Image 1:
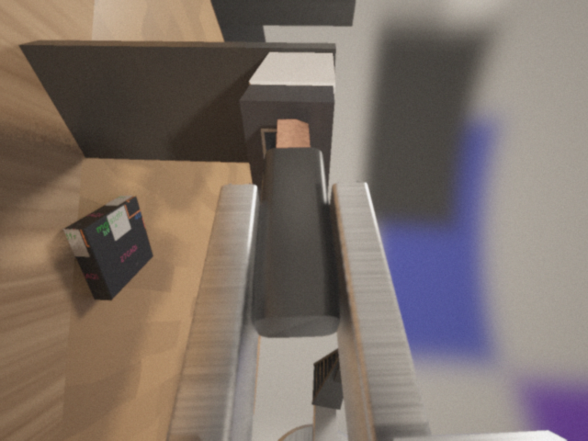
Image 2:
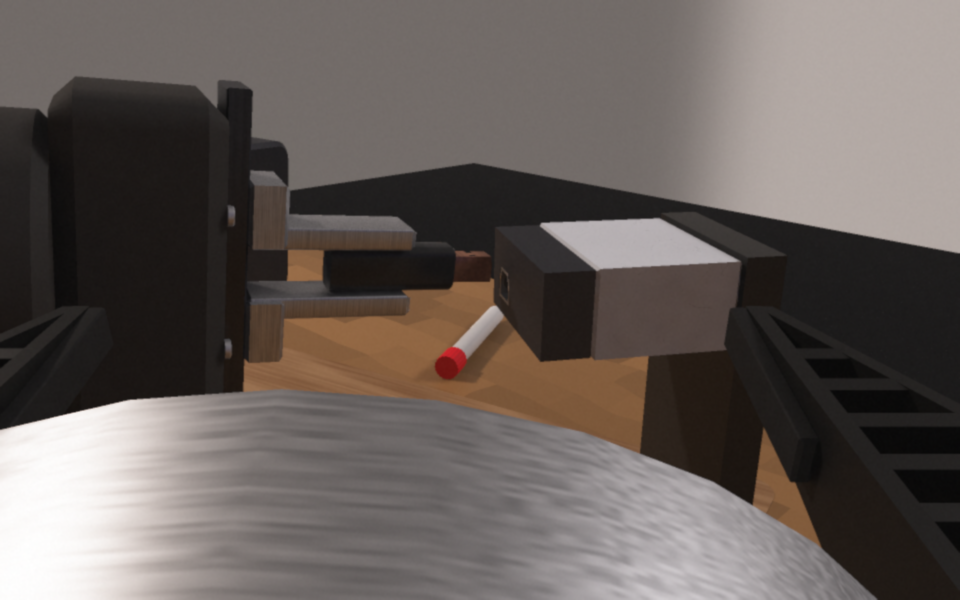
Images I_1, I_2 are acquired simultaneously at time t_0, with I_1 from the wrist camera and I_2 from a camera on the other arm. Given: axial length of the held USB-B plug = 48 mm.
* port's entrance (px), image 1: (278, 146)
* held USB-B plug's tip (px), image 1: (293, 133)
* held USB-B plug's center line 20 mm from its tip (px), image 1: (294, 190)
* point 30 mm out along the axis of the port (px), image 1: (259, 217)
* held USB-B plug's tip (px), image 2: (486, 265)
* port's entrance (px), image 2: (504, 285)
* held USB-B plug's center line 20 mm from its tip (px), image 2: (422, 266)
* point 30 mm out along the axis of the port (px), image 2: (402, 291)
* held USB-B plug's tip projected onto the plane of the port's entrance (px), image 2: (499, 265)
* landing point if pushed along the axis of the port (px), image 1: (294, 126)
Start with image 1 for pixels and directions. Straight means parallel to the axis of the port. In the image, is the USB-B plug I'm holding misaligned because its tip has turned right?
No
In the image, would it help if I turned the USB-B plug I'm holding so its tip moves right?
Yes
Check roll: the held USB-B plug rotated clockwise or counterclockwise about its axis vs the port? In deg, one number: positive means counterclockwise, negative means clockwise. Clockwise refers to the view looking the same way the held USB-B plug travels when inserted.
-1
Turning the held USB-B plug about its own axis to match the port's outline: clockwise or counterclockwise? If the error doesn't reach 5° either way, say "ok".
ok
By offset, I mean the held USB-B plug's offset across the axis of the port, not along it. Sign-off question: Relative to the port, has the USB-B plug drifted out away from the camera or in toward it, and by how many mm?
In toward the camera, 6.6 mm
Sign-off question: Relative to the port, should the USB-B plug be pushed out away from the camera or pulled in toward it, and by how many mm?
Out away from the camera, 6.6 mm
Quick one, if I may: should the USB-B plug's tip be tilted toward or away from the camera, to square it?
Away
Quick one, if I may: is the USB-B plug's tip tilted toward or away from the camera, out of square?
Toward
